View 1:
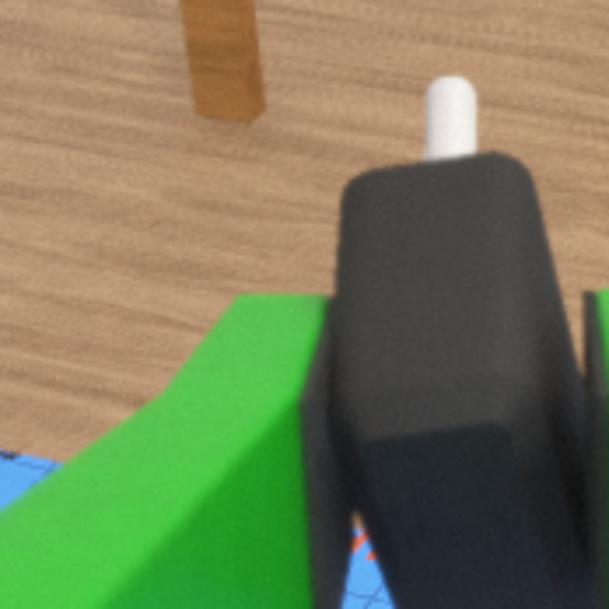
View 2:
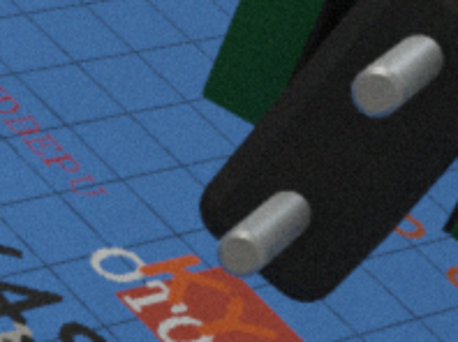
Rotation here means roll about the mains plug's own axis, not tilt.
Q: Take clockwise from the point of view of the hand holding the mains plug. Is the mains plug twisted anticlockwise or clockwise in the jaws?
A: Anticlockwise
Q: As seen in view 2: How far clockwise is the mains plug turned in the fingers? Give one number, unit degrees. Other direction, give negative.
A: 10
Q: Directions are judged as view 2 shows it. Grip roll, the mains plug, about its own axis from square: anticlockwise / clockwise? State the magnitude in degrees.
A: 10 degrees clockwise
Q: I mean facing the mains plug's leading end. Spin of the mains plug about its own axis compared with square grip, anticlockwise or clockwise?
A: Clockwise
